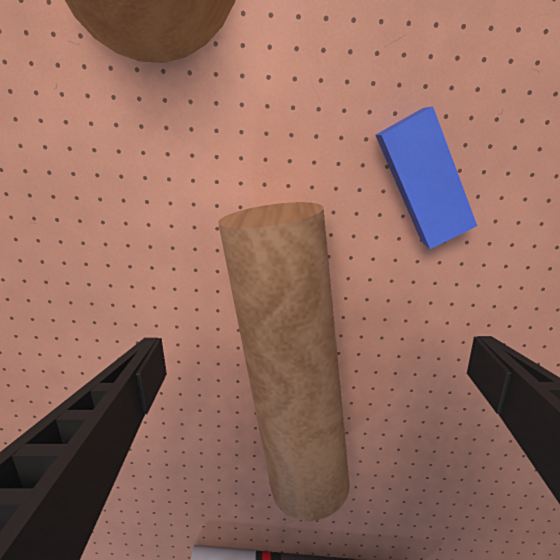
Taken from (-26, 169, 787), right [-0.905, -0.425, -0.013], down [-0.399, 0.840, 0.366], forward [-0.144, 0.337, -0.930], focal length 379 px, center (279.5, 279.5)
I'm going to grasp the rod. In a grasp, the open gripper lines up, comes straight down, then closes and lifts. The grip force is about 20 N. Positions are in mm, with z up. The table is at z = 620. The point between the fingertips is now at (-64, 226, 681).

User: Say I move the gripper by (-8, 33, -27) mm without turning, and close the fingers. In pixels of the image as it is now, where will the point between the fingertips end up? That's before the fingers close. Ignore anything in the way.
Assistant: (292, 389)

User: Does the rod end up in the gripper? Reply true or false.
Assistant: false
